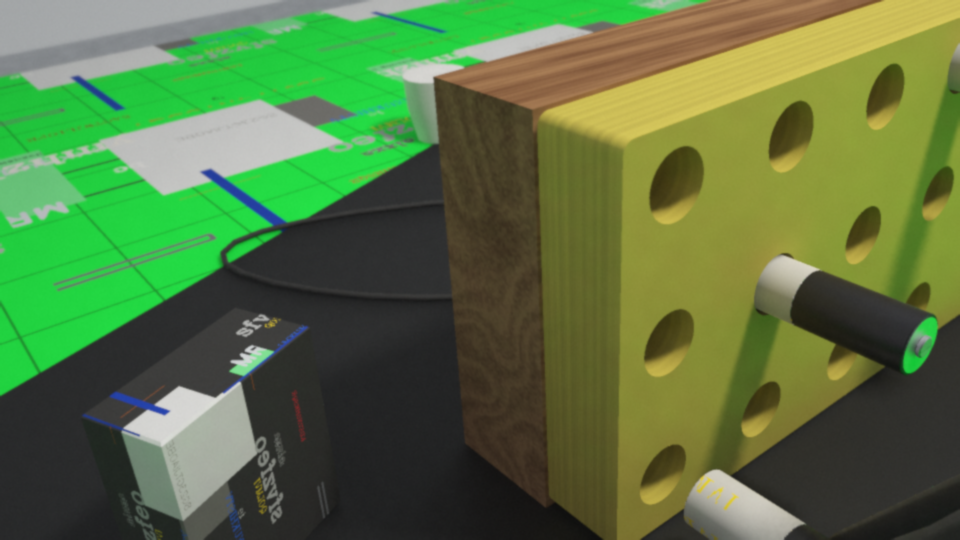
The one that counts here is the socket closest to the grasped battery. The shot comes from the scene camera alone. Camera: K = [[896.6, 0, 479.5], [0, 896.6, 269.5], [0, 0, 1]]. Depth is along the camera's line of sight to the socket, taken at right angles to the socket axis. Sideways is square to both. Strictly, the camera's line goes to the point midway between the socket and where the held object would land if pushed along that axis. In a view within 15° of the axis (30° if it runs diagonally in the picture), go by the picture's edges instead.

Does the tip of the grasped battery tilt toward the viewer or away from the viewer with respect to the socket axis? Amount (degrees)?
0 deg

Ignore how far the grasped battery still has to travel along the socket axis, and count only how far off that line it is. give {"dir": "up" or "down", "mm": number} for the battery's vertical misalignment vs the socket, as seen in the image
{"dir": "up", "mm": 1}

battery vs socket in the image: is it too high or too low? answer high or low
high

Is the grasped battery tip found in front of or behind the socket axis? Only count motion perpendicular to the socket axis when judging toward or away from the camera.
In front

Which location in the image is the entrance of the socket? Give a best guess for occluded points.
(663, 474)

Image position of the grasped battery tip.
(703, 496)

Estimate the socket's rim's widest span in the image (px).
67 px

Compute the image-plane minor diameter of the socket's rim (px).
34 px

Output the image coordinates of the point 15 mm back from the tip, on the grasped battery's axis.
(758, 532)

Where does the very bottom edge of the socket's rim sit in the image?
(645, 503)

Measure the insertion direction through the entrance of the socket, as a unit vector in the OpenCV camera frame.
[-0.61, -0.34, 0.71]

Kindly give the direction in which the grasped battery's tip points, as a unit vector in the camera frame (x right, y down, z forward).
[-0.61, -0.34, 0.71]

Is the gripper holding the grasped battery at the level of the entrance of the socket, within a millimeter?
No

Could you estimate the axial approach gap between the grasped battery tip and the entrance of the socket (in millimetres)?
12 mm

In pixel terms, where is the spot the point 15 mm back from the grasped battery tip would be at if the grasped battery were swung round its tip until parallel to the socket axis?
(758, 532)

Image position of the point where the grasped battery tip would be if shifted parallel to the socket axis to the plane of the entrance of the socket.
(663, 470)
